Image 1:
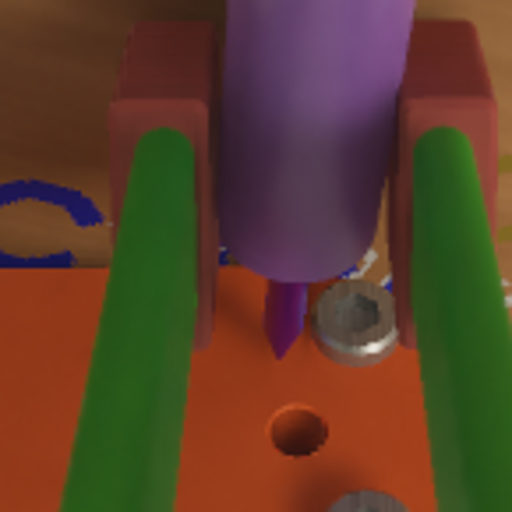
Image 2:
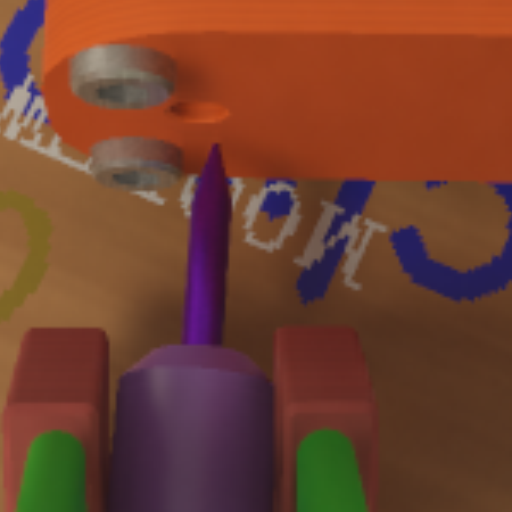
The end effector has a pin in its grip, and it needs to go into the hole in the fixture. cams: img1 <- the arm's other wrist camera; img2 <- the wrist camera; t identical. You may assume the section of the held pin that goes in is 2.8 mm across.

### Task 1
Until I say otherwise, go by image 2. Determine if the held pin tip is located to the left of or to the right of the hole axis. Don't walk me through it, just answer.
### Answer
Right
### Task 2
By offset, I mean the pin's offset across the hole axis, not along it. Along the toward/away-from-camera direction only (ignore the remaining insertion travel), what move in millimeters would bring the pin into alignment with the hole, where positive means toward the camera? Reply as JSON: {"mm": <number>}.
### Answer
{"mm": 5.7}
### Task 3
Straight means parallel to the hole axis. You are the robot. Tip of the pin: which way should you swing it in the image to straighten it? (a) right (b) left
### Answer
b
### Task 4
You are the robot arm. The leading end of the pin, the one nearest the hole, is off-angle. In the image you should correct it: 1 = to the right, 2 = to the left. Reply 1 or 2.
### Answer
2
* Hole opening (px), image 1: (297, 430)
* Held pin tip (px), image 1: (278, 357)
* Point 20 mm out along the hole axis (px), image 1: (305, 254)
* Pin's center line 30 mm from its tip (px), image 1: (311, 83)
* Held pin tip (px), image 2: (216, 143)
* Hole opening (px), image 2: (197, 112)
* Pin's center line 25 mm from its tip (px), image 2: (189, 510)
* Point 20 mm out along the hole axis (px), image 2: (190, 415)
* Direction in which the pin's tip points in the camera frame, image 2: [0.07, -0.96, 0.28]
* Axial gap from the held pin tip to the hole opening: 0.2 mm
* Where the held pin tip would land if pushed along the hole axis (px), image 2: (216, 141)
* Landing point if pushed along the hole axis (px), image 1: (278, 359)
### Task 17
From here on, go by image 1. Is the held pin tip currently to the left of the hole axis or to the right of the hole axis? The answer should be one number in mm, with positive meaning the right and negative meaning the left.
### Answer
-1.5
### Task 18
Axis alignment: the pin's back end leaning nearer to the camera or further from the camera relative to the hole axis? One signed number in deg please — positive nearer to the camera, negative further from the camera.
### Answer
1
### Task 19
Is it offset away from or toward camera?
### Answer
Away
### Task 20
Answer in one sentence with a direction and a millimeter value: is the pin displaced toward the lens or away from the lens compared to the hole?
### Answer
It is displaced 5.7 mm away from the lens.
